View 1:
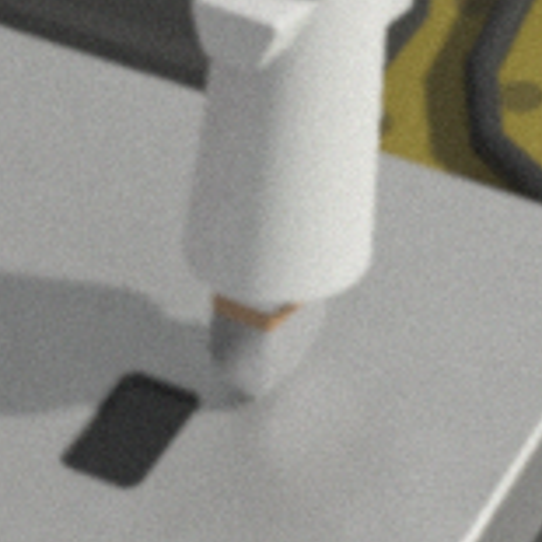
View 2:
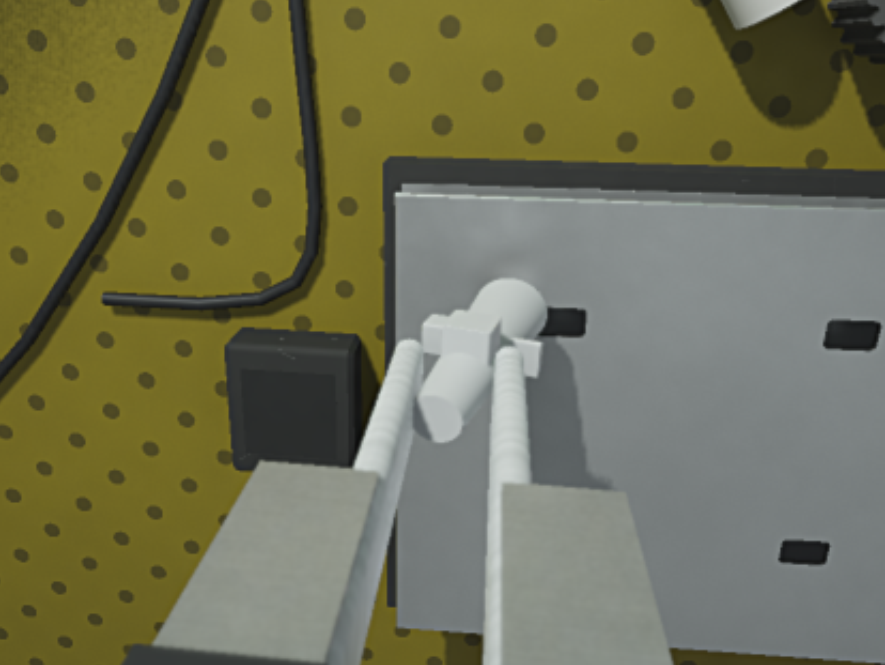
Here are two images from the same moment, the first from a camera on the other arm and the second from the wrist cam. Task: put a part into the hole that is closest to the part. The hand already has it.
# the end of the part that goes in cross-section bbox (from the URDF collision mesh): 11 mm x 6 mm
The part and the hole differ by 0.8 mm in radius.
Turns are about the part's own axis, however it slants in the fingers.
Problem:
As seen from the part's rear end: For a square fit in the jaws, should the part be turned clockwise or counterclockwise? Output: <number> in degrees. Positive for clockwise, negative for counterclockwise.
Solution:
0.0
